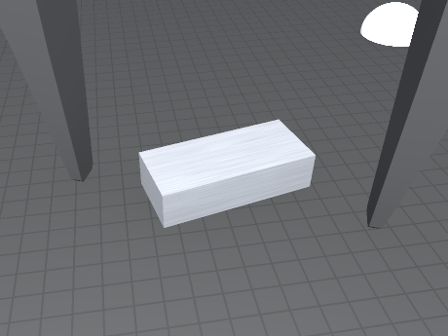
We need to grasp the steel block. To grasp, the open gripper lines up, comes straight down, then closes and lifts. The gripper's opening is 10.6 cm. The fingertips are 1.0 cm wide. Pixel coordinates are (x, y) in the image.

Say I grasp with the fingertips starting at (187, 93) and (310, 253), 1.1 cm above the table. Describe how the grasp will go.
It's held firmly, and lifts cleanly.
